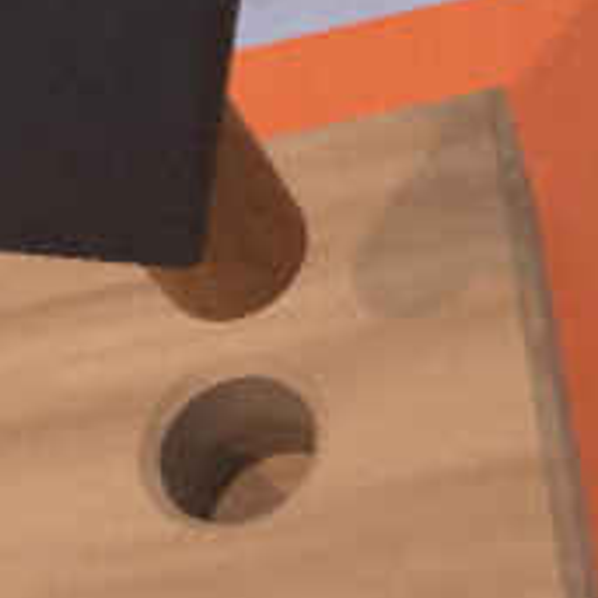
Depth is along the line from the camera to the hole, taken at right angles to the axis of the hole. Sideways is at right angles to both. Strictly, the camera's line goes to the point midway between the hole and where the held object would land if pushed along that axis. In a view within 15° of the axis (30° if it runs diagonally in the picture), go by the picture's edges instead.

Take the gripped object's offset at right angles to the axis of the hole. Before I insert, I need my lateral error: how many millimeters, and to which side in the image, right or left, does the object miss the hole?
7.1 mm, right

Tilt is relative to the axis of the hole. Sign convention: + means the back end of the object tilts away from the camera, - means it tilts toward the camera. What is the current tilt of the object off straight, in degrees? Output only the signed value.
-7

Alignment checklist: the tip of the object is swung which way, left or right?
right

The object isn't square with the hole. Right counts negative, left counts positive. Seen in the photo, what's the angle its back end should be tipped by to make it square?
-5°

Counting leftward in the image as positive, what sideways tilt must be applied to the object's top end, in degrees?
-5°
